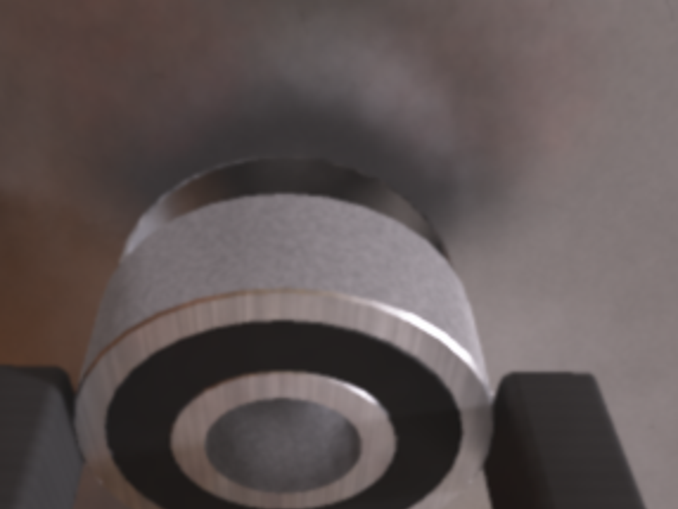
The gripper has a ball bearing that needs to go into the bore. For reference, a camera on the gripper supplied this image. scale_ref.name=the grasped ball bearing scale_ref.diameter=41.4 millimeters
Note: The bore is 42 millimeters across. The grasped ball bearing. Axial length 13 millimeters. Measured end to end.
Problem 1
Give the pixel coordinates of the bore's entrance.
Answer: [284, 313]

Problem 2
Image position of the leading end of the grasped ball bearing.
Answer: [284, 353]

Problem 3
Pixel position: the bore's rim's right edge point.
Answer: [448, 321]

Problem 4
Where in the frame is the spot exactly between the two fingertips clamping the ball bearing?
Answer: [283, 408]

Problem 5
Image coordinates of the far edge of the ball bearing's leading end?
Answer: [278, 462]

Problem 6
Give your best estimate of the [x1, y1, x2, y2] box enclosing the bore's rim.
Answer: [120, 161, 451, 424]

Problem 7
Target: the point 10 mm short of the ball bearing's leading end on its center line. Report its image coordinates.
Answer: [283, 423]

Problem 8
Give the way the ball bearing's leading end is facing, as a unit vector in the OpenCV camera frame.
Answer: [0.02, -0.74, 0.67]

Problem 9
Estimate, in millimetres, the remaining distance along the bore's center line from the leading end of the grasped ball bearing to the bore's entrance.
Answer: 12.0 mm

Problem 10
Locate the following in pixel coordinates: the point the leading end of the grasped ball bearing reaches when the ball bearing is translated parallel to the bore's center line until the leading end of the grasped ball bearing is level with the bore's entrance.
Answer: [287, 290]

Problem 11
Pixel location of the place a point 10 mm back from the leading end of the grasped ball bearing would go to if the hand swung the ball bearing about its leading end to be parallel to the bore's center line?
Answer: [281, 418]

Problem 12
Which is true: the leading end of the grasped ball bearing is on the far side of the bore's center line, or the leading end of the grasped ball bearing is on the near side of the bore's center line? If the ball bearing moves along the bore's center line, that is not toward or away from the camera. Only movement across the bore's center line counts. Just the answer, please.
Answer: near side

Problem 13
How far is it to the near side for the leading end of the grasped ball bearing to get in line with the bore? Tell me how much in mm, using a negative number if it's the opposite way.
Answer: -3.7

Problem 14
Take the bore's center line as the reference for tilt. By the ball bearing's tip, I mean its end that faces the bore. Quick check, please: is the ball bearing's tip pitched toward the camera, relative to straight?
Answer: Yes

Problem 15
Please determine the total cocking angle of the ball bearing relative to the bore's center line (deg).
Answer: 4 degrees
